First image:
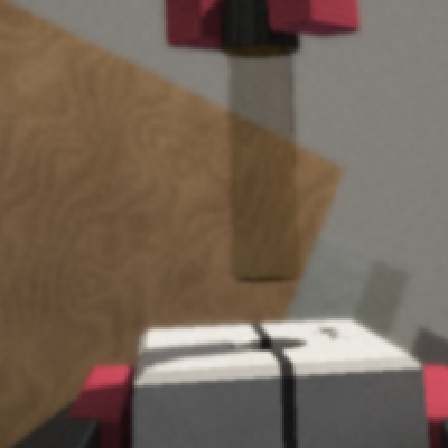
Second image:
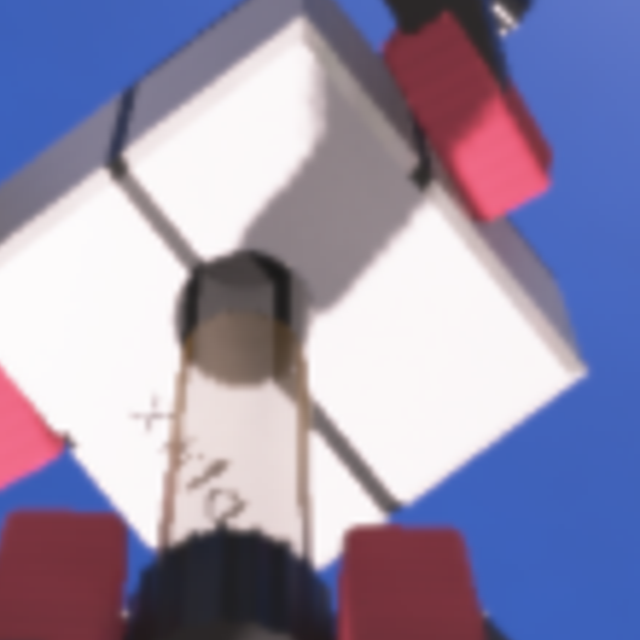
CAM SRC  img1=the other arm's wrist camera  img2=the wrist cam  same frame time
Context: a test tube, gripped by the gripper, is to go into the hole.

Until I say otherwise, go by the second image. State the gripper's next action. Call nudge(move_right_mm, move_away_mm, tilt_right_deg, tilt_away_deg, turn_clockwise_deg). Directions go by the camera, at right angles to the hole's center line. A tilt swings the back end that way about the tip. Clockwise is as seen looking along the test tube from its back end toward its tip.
nudge(-0.1, 0.0, 0, 0, 0)
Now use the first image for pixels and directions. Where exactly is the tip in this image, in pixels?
[265, 279]
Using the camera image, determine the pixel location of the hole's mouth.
[267, 343]
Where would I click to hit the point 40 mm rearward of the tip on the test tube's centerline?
[259, 5]
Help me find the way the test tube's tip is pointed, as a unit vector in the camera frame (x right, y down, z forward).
[0.02, 0.98, -0.22]
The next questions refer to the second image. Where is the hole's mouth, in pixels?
[243, 319]
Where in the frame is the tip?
[243, 368]
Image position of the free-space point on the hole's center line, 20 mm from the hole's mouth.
[239, 443]
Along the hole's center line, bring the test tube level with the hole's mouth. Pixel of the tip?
[244, 319]
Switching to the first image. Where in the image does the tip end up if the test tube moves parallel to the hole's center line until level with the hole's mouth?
[267, 343]
